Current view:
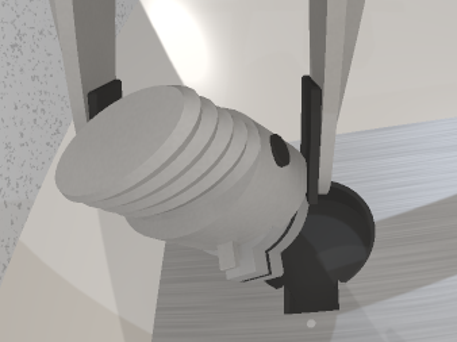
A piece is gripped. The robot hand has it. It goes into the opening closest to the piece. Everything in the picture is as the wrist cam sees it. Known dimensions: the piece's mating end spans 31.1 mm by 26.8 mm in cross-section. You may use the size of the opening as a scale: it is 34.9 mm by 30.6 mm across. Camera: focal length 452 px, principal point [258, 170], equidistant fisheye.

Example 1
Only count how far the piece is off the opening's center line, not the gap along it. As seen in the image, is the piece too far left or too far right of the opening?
Too far left
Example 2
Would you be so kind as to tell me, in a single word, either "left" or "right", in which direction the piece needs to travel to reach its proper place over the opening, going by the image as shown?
right
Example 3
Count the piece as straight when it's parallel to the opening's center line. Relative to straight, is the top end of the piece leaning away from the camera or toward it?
It leans 9.8 degrees toward the camera.
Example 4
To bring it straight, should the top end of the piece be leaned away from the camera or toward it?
Lean it 9.8 degrees away from the camera.
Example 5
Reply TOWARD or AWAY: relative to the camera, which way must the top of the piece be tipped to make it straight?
AWAY
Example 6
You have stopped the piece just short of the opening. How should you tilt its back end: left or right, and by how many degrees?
Right, 21.9°
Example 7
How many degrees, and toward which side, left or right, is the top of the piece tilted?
21.9 degrees, left
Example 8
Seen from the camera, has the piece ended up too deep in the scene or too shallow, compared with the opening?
Too deep
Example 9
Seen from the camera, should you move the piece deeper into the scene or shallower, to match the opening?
Shallower
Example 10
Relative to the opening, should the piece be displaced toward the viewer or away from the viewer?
Toward the viewer
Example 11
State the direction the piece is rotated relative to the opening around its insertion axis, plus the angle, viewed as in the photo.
counterclockwise, 4.4°
